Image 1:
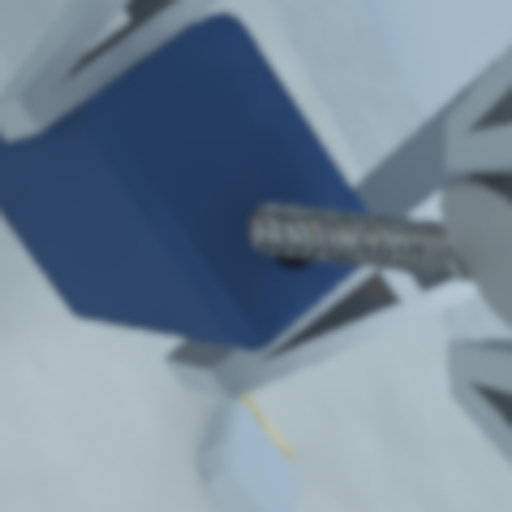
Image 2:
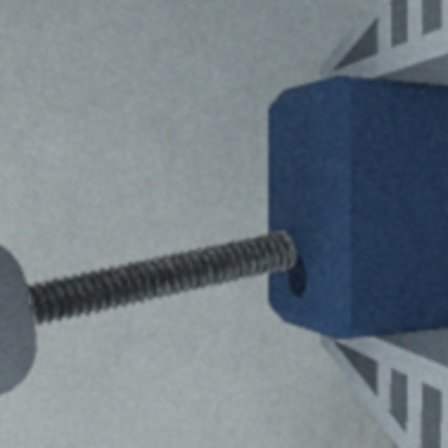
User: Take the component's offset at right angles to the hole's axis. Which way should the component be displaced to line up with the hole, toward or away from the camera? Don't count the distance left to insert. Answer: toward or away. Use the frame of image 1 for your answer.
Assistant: away

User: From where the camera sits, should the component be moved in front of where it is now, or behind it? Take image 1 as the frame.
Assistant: behind

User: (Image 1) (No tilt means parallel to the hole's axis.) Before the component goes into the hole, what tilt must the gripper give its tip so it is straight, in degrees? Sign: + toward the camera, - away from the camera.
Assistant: -10°

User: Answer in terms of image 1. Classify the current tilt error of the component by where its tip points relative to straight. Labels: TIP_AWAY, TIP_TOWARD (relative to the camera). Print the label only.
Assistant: TIP_TOWARD

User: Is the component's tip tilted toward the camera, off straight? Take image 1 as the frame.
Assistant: Yes.

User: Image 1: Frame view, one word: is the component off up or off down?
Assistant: up

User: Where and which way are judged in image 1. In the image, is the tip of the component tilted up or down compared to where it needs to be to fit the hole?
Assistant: up

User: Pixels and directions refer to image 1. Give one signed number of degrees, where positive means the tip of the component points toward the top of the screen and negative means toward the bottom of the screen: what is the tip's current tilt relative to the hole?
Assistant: 4

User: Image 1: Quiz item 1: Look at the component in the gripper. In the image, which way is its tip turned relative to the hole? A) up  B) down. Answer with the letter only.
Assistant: A
